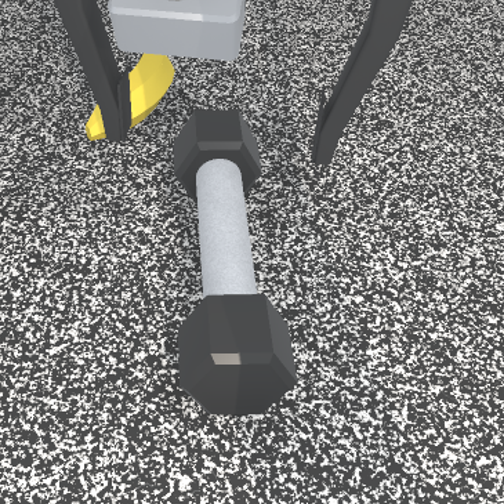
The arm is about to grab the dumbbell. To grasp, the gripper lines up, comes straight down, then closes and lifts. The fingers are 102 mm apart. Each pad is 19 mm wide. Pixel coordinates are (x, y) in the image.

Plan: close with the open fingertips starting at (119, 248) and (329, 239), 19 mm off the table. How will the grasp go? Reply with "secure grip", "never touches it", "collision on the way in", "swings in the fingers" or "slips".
secure grip
